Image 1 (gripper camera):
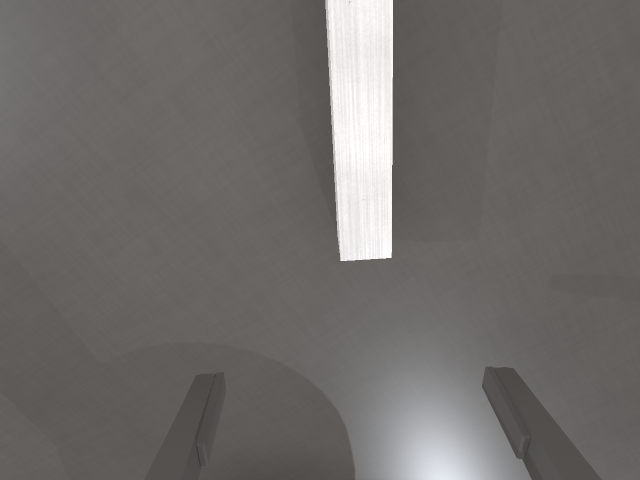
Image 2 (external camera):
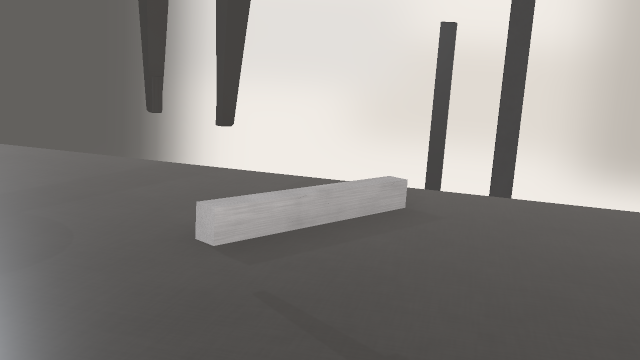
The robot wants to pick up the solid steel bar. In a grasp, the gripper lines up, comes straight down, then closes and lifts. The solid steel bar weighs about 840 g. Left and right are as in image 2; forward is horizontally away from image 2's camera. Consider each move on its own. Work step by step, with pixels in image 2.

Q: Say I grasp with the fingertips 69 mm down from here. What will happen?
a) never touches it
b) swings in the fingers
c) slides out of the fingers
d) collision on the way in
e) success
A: Open fingertips: (155, 212) and (216, 237)
Their height above the table: 11 mm
Way in: clear.
Between the pads: nothing. They close 6 mm to the side of it.
Answer: a

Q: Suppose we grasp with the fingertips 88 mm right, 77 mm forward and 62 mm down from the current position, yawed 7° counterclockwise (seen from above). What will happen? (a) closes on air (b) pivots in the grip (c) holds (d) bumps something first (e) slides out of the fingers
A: Open fingertips: (283, 189) and (357, 207)
Their height above the table: 18 mm
Way in: clear.
The fingers overlap it by 7 mm from their tips.
Width at the pads: 20 mm
Once gripped, the pads press on it head-on.
Weight: about 840 g
Center of mass: (316, 205), 1 mm horizontally from the middle of where it's gripped
The pads can hold that.
Answer: c
